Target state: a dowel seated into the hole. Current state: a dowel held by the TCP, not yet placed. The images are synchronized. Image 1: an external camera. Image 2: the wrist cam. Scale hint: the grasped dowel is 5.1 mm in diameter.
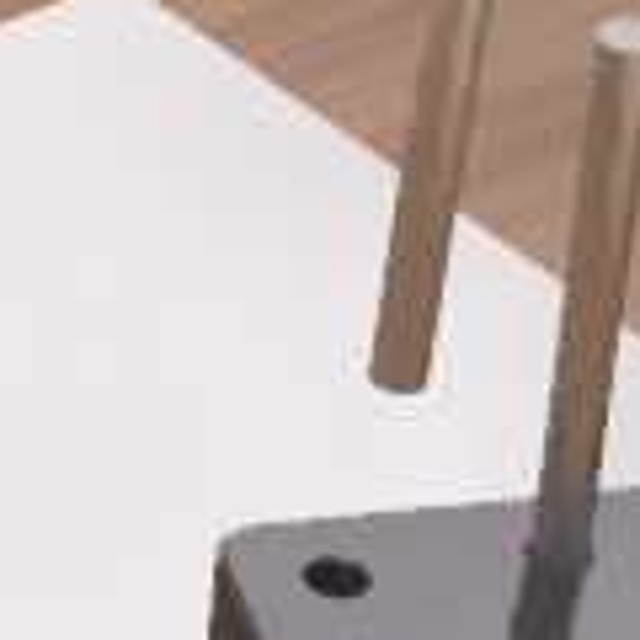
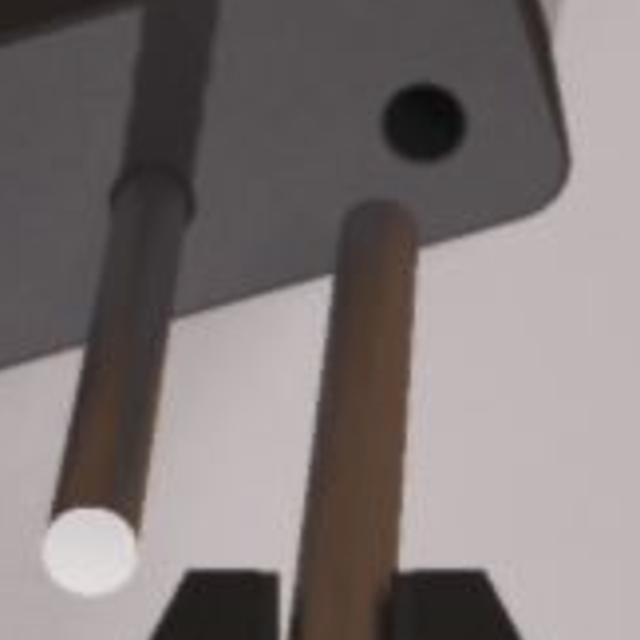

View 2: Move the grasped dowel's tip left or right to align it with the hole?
right

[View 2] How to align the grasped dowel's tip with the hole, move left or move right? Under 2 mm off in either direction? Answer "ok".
right

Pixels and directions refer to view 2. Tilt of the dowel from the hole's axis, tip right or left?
right

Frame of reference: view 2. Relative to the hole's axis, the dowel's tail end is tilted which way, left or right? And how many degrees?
left, 2.2°
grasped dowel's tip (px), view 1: (398, 377)
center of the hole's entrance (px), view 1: (336, 577)
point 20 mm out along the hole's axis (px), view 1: (358, 385)
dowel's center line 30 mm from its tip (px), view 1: (447, 75)
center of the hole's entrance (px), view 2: (424, 124)
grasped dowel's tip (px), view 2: (379, 236)
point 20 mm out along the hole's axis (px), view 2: (429, 229)
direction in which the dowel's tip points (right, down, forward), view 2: [0.05, -0.27, 0.96]
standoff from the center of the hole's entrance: 21.1 mm
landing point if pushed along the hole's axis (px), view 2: (377, 123)
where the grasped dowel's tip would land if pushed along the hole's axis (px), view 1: (374, 580)
